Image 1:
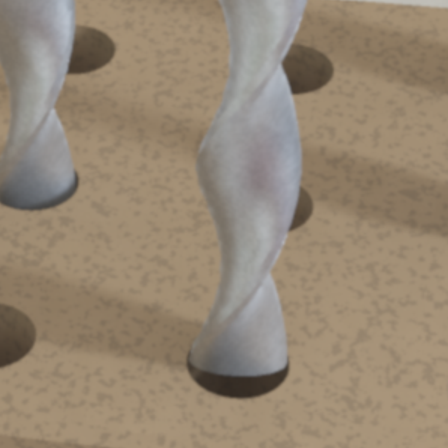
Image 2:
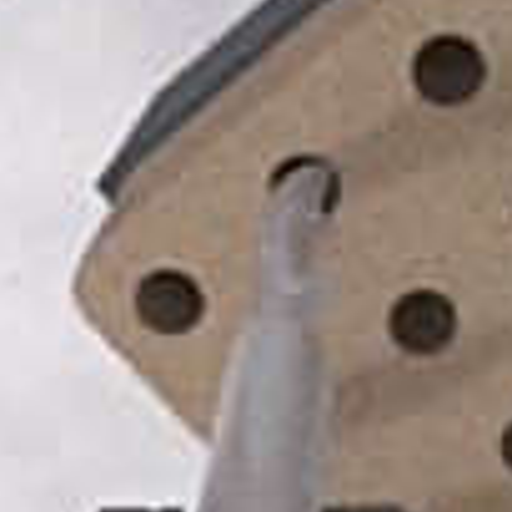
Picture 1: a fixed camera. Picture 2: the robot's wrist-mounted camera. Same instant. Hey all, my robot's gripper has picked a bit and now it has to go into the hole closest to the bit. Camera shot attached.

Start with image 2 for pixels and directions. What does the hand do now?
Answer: It's lined up and straight, so push it straight in.
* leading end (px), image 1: [237, 360]
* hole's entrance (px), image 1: [237, 363]
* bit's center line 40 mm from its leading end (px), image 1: [255, 32]
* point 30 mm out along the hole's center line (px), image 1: [250, 124]
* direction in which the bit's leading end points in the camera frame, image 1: [0.03, 0.75, 0.66]
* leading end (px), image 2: [305, 190]
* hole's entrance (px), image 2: [304, 189]
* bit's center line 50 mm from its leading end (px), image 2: [287, 323]
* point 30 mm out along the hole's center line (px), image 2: [295, 260]
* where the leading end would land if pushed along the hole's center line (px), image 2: [305, 190]
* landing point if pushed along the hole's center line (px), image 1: [237, 362]
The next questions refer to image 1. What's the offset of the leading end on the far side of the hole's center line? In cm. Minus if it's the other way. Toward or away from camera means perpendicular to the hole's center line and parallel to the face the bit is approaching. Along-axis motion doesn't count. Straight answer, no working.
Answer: 0.0
